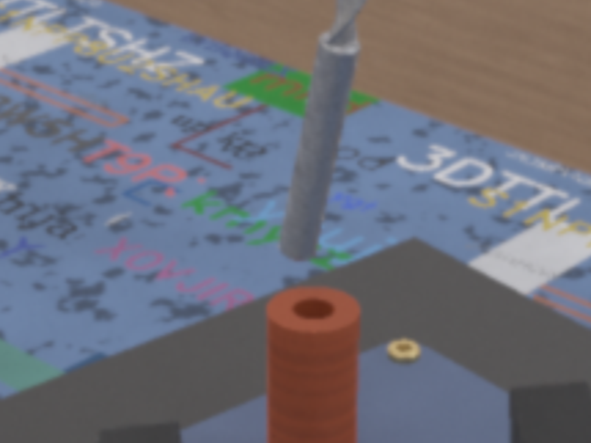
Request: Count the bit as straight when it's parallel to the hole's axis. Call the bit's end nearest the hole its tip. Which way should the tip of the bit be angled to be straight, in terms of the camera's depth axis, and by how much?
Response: Toward the camera, 8°
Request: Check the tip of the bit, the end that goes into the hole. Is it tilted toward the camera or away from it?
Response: Away from it
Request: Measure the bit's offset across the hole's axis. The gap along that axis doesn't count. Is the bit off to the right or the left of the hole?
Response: It's off to the left.
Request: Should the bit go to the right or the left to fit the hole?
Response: It should go to the right.
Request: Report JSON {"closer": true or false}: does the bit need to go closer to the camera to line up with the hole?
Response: {"closer": false}
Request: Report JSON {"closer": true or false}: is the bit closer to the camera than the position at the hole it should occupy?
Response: {"closer": true}
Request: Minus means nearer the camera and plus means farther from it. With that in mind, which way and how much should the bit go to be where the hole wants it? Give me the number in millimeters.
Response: +8.8 mm
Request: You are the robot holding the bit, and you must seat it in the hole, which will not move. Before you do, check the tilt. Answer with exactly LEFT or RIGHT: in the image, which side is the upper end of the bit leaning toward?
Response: RIGHT
